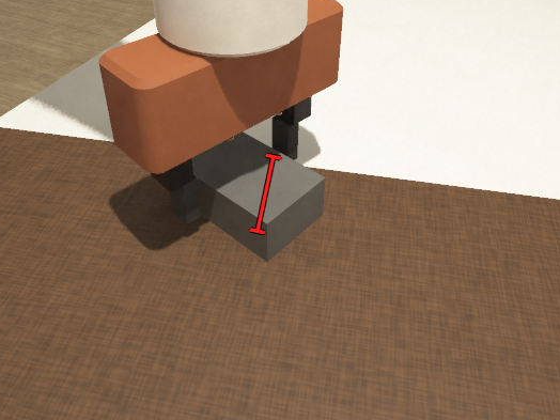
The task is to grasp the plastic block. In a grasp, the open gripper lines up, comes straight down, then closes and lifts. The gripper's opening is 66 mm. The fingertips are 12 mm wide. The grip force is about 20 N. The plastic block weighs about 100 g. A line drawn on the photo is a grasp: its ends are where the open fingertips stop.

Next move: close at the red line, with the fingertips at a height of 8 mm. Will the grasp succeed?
No.
